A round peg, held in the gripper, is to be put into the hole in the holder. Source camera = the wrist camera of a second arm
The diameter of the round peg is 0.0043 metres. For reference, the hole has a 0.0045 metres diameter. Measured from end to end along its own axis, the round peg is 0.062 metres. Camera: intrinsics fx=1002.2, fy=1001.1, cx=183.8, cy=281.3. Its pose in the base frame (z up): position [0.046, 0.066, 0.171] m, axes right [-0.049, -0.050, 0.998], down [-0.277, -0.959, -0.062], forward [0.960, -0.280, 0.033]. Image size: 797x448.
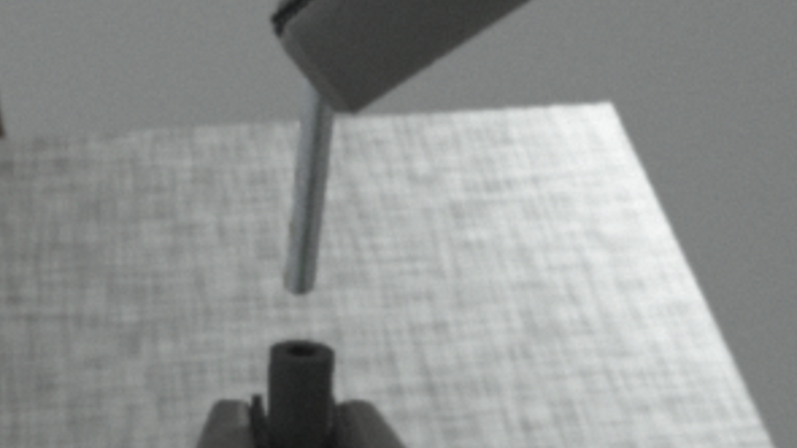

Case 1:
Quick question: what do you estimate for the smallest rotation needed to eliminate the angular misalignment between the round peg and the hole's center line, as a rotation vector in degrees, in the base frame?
[-2, 1, -10]

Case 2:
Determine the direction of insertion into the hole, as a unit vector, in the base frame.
[0.00, -1.00, -0.05]

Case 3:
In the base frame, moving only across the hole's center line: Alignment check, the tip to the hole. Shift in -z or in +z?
+z

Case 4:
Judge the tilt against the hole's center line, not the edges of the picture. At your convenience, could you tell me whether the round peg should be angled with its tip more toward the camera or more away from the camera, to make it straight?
Toward

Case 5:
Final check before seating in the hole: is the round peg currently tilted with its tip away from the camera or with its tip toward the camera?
It is tilted with its tip 10° away from the camera.

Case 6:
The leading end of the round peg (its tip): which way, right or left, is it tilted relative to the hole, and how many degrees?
Left, 4°

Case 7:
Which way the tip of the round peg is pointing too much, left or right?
It points too much to the left.

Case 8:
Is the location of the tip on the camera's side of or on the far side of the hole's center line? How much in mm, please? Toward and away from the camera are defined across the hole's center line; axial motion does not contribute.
camera's side, 0.7 mm

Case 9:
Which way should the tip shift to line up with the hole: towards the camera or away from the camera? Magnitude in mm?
away, 0.7 mm

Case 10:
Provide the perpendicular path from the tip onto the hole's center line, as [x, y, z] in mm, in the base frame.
[0.6, 0.0, 0.9]

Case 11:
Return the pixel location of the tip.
x=298, y=291

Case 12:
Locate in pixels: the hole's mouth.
x=301, y=351

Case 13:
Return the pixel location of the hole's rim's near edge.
x=301, y=356

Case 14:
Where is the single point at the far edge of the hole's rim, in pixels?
x=301, y=345

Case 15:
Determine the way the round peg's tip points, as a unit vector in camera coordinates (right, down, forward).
[-0.05, 0.90, 0.44]

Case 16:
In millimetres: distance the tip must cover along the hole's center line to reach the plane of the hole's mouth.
8.8 mm

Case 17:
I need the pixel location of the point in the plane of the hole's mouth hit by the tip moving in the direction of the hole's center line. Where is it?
x=296, y=352

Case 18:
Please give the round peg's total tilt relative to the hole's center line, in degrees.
10 degrees
